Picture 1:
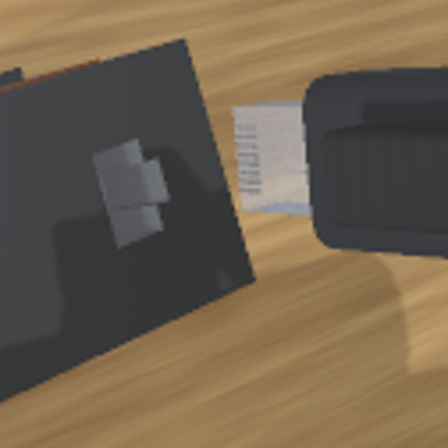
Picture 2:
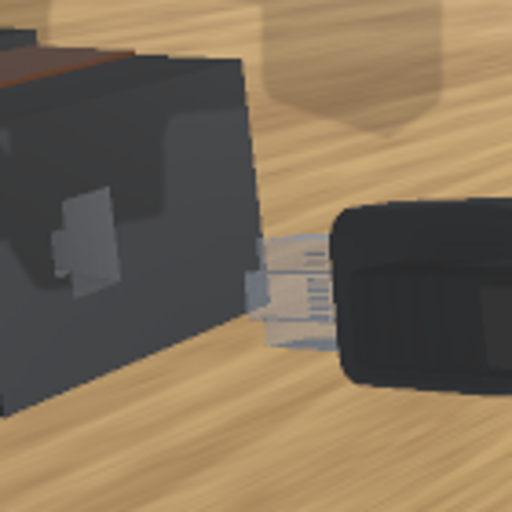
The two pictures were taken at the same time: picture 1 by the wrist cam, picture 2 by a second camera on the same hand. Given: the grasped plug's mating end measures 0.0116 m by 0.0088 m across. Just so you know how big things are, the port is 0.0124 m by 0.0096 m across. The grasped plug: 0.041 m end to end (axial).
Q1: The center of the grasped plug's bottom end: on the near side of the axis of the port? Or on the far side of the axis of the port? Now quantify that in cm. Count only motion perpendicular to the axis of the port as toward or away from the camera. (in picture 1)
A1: 0.21 cm to the near side
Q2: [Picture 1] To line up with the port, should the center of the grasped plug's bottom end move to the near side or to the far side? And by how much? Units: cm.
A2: 0.21 cm to the far side
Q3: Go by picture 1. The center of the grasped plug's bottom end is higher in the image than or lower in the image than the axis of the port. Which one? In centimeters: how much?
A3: 0.19 cm higher
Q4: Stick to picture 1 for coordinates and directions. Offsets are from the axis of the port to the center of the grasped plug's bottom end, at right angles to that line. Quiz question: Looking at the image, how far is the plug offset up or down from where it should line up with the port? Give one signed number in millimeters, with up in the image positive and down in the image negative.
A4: +1.9 mm
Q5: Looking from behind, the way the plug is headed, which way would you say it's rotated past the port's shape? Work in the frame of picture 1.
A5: Clockwise.
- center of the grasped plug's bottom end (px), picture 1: (257, 154)
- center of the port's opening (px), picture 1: (127, 192)
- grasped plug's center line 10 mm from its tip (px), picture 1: (316, 156)
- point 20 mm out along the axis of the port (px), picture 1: (215, 178)
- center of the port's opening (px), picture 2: (91, 242)
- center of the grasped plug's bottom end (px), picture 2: (282, 289)
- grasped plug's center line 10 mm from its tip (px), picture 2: (343, 290)
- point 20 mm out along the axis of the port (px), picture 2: (197, 261)
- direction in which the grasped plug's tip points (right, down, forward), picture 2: [-0.69, 0.14, 0.71]
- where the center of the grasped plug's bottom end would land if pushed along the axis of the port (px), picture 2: (105, 255)
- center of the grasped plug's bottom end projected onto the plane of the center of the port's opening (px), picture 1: (112, 180)
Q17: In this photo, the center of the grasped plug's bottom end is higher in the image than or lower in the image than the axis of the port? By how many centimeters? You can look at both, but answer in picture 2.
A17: 0.14 cm lower
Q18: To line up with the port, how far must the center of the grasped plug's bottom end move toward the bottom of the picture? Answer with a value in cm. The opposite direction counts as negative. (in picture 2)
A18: -0.14
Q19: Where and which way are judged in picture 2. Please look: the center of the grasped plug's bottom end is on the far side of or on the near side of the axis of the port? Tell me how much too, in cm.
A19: 0.25 cm to the far side
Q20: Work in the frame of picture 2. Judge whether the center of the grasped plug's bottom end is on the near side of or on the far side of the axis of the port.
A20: far side
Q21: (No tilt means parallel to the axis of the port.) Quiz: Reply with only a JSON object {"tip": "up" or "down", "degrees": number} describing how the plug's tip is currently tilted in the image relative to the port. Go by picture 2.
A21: {"tip": "down", "degrees": 6}
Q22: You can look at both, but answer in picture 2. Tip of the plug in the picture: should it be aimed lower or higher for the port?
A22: higher
